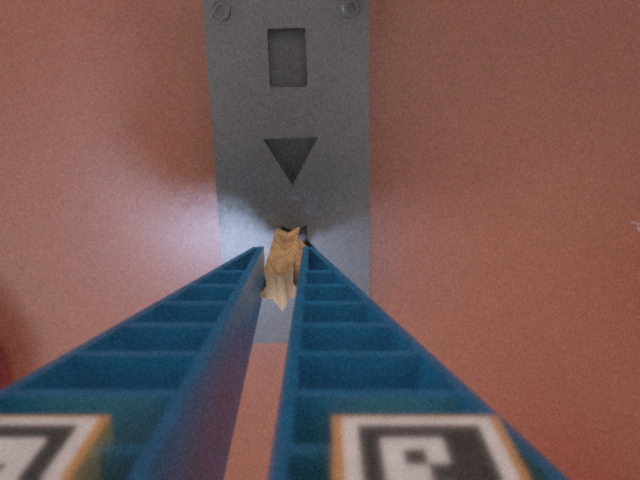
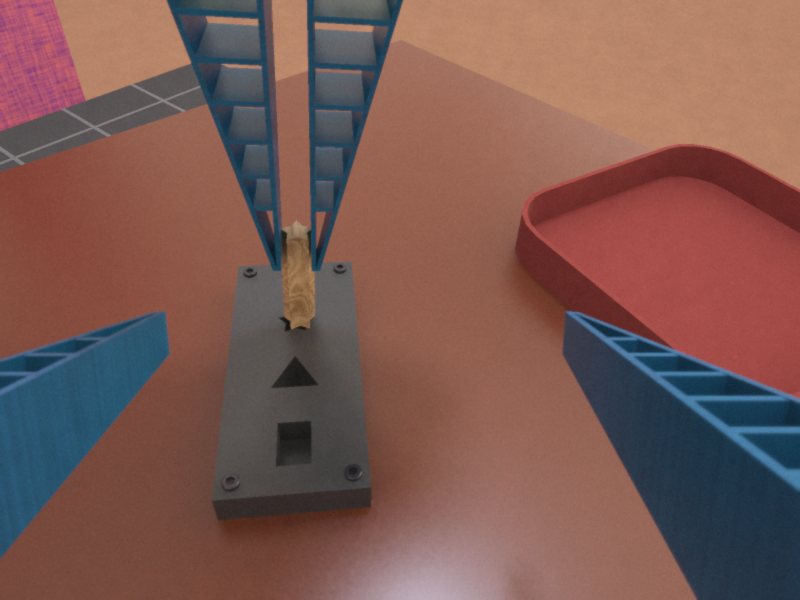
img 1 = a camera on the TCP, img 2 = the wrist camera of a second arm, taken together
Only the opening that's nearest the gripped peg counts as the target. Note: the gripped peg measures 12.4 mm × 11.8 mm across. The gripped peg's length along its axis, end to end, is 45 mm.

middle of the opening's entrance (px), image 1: x=294, y=242
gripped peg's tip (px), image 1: x=289, y=242
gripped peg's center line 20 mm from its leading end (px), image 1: x=285, y=260
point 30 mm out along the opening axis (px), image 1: x=295, y=270
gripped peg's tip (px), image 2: x=300, y=319
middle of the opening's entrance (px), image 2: x=295, y=320
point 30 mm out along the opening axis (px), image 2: x=289, y=263
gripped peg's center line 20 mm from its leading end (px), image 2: x=298, y=282
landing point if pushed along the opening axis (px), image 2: x=300, y=320
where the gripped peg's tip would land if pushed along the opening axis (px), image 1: x=289, y=242
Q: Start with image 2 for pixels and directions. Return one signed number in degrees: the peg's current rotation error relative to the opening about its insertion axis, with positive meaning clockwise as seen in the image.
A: -2
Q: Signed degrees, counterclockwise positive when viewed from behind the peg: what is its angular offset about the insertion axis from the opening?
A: +2
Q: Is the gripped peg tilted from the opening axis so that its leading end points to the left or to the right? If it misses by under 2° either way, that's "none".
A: left
